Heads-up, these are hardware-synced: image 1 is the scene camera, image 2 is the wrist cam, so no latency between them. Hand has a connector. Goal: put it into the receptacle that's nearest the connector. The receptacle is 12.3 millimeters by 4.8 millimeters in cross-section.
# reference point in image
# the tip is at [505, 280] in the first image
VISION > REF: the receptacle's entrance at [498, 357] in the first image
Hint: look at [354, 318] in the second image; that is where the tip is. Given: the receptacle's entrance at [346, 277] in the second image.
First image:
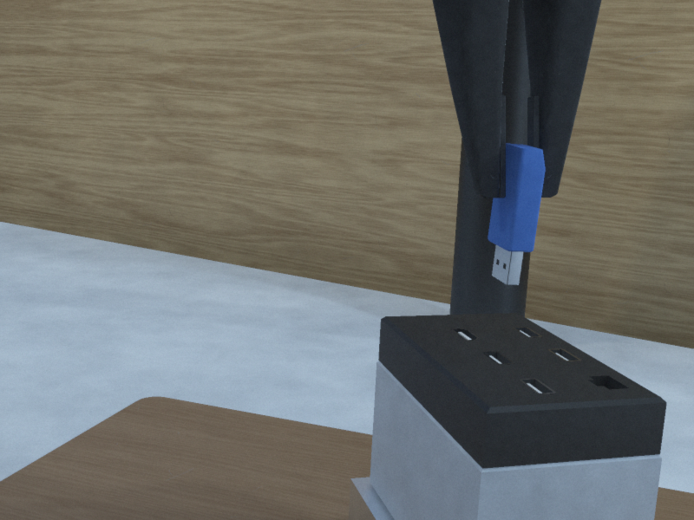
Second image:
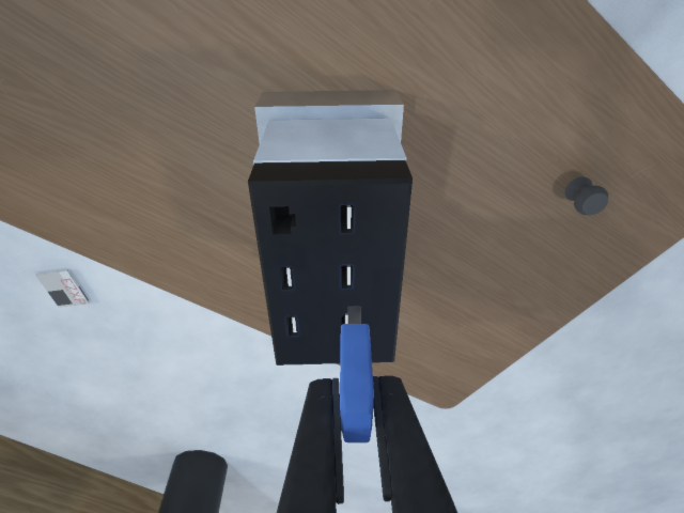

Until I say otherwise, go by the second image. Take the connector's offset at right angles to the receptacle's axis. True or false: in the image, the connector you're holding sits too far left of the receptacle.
False
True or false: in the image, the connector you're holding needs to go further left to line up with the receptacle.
True
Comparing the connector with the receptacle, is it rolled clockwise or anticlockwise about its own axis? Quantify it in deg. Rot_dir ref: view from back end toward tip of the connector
0°
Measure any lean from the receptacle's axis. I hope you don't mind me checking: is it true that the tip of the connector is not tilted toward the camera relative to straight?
Yes
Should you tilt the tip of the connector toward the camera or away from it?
toward
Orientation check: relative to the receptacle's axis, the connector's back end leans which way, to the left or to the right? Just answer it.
left
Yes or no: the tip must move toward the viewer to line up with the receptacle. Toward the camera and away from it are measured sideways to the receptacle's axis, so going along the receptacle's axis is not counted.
no
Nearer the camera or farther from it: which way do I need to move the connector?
Farther from it.
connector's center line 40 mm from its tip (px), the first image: [521, 162]
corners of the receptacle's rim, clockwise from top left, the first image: [484, 352], [497, 352], [512, 363], [499, 363]
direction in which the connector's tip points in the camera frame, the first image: [-0.09, 0.97, 0.23]
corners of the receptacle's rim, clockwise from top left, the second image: [341, 265], [352, 265], [352, 288], [341, 288]
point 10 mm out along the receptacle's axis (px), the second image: [347, 292]
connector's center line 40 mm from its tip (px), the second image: [356, 411]
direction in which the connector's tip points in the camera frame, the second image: [0.01, -0.54, 0.84]
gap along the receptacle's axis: 28.4 mm
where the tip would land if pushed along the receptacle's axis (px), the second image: [350, 271]
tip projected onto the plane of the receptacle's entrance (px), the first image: [498, 361]
